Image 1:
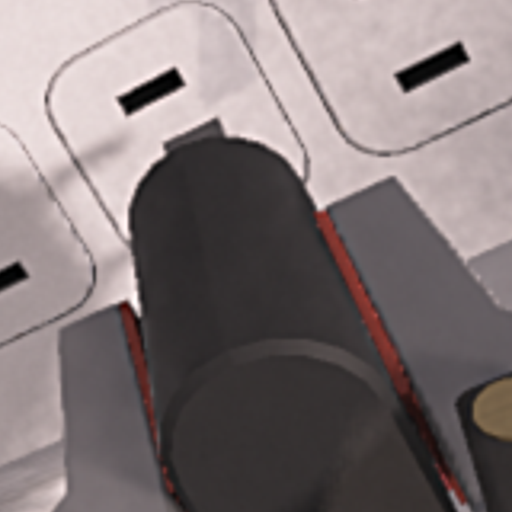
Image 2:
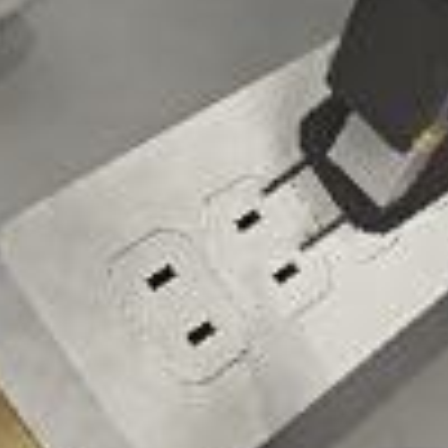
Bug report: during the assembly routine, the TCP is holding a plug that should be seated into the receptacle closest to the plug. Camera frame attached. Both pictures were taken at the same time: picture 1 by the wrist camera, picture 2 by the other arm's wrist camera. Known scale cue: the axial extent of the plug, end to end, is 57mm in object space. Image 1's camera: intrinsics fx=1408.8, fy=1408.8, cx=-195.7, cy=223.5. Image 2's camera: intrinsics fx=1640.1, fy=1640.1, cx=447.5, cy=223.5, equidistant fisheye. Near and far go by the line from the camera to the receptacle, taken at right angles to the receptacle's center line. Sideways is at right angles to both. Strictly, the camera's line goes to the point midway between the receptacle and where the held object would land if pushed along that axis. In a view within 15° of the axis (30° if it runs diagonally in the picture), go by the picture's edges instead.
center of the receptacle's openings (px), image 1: (176, 136)
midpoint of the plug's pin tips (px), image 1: (219, 182)
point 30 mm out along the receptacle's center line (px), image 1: (206, 252)
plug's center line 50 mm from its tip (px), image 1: (297, 445)
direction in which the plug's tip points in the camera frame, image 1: [0.15, -0.42, 0.90]
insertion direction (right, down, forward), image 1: [0.14, -0.42, 0.89]
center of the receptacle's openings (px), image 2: (267, 246)
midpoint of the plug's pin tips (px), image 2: (289, 216)
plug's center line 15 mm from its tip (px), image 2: (336, 182)
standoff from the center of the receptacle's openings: 12.4 mm
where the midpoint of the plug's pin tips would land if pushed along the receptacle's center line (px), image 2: (253, 244)
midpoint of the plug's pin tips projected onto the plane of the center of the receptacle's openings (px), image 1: (206, 139)

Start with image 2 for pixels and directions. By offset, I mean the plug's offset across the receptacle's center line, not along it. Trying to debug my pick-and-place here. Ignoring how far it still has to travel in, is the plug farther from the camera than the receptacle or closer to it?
Closer

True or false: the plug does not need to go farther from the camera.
False

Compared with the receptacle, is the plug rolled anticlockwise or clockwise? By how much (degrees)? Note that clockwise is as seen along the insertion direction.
clockwise, 1°

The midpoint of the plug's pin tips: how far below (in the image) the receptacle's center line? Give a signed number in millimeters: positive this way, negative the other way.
-2.0

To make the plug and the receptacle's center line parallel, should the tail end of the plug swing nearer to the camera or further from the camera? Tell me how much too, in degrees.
0°

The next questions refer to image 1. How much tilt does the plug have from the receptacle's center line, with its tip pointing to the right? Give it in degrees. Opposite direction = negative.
0

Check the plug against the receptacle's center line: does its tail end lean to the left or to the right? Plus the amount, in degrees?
0°
